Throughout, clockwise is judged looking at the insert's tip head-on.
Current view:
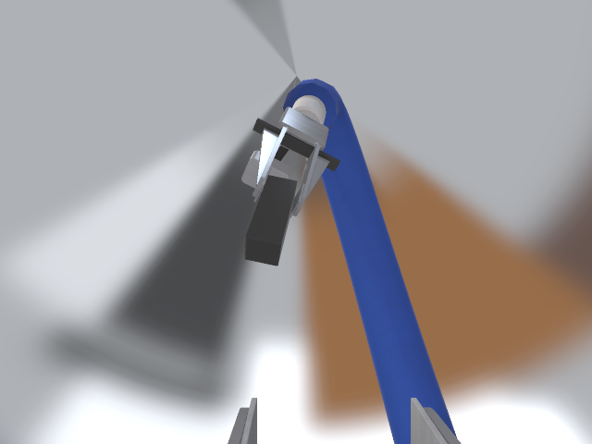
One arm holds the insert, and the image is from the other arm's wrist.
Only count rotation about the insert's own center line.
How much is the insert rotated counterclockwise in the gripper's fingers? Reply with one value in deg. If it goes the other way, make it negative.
+16
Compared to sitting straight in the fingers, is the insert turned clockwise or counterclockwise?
Counterclockwise
